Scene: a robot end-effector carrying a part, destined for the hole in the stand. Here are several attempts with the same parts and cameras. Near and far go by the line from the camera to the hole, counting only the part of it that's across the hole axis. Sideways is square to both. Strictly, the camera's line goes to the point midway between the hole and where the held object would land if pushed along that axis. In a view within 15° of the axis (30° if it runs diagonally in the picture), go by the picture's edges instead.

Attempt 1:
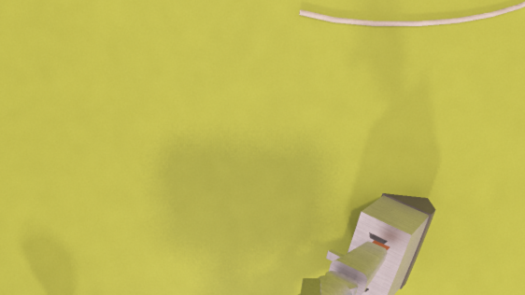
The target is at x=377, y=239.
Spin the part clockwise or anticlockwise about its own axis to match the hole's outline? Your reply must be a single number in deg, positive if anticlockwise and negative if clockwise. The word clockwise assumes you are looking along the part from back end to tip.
-3
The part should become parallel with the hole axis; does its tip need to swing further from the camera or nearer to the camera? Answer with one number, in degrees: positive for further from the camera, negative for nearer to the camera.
0
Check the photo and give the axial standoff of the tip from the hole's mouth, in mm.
3 mm

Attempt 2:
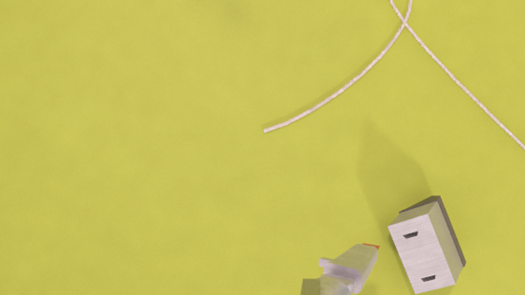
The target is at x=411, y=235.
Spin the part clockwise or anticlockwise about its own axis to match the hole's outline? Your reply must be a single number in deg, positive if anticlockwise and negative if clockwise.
26
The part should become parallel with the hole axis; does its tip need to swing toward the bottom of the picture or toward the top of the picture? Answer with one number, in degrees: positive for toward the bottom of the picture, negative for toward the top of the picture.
2
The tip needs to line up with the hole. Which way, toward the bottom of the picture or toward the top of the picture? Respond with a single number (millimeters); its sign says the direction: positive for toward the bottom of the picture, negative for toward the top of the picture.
16
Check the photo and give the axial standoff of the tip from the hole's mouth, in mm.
54 mm
